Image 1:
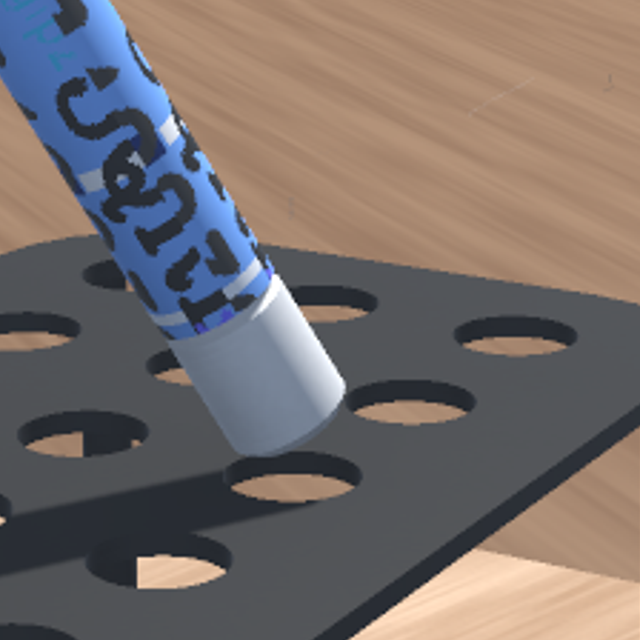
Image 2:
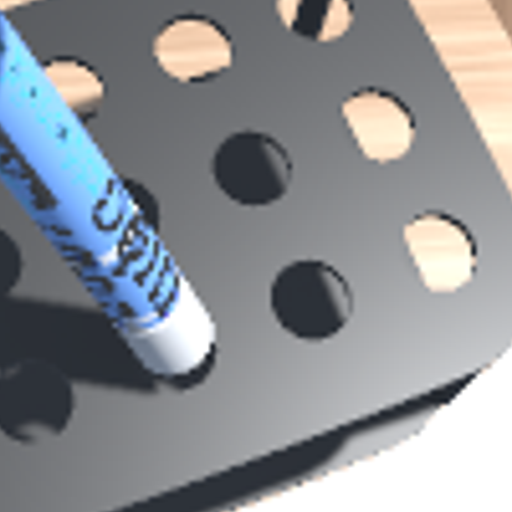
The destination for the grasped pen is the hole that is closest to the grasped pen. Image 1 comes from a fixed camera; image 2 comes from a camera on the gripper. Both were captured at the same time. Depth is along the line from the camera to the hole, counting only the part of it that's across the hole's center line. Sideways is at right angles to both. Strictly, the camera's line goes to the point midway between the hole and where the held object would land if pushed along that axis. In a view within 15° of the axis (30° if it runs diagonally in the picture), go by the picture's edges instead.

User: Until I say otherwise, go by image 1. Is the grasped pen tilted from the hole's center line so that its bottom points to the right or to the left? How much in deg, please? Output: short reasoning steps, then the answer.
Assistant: Bottom at [294, 425]
30 mm back along its center line: [96, 106]
If it were straight, that would be at [286, 45]
The difference has a component of 190.3 px to the left
At about 13.4 px/mm, that's 190.3 / 13.4 = 14.2 mm
Its upper end leans asin(14.2 / 30) = 28° that way, so its bottom points to the right
So: Right, 28°
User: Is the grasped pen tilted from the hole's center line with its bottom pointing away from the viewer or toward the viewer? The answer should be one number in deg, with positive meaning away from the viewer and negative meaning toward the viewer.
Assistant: 6
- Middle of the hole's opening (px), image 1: [292, 475]
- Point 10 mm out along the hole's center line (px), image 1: [289, 352]
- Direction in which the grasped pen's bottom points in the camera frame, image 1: [0.52, 0.82, 0.22]
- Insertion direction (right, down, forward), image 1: [0.05, 0.98, 0.21]
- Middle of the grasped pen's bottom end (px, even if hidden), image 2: [178, 343]
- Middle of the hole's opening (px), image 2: [174, 349]
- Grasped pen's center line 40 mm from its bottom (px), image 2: [41, 152]
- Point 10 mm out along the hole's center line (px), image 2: [182, 325]
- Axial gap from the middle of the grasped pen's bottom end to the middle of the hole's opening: 4.2 mm
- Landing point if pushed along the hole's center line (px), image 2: [174, 352]
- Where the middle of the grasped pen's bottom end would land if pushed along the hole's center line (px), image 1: [295, 476]
